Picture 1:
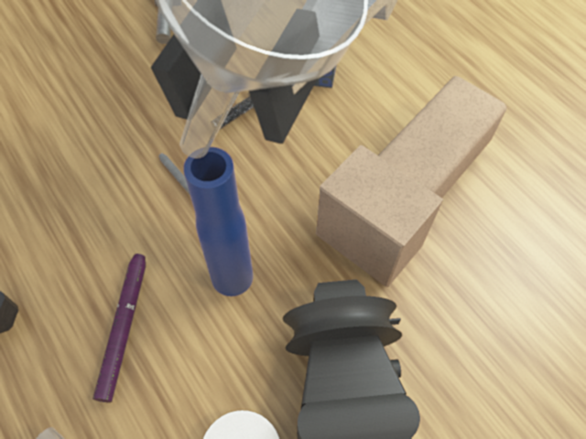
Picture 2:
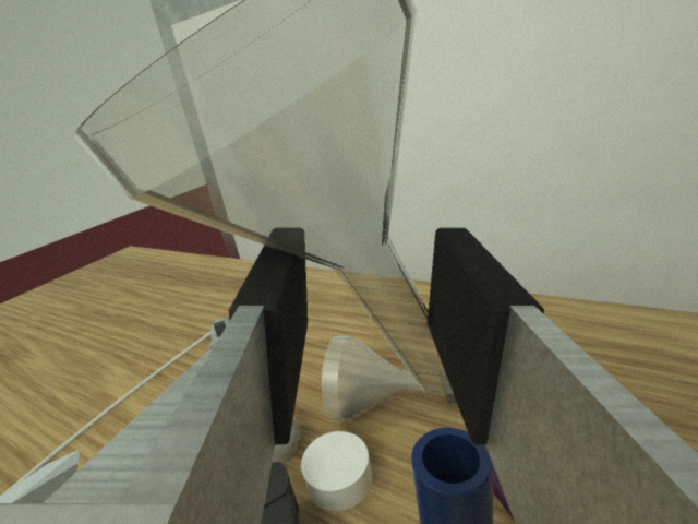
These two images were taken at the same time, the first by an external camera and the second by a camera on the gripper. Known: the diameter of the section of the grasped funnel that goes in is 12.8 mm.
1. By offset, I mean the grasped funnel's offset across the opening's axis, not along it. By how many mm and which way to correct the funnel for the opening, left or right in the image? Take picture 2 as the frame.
1.1 mm right

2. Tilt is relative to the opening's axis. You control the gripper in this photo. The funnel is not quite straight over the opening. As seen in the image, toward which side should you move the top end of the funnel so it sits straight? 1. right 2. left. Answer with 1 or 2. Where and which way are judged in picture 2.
1

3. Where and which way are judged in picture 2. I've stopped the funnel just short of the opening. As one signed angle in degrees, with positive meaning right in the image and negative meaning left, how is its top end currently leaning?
-19°

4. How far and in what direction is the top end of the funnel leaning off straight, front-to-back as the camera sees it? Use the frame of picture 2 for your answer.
9° toward the camera

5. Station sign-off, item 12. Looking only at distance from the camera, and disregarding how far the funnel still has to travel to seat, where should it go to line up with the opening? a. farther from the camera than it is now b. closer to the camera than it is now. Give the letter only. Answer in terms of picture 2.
b

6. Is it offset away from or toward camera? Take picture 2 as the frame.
Away
